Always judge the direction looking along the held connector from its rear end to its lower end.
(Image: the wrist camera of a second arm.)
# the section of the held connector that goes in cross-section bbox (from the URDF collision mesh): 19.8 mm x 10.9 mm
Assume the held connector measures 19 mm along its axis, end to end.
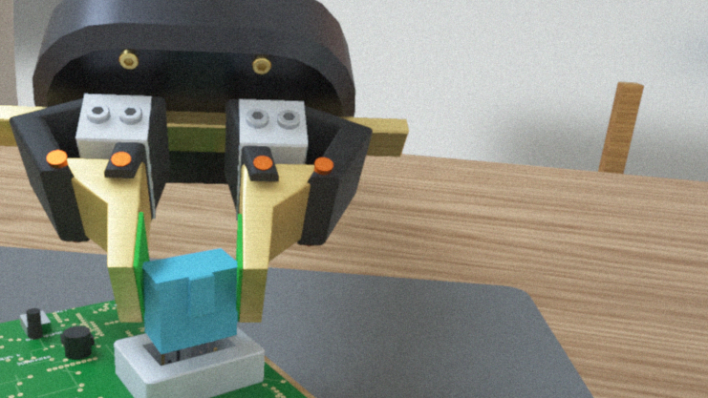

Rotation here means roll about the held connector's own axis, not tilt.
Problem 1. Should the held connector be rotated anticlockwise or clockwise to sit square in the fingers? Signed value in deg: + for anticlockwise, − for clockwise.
-26
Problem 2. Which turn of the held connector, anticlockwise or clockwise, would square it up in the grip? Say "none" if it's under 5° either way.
Clockwise
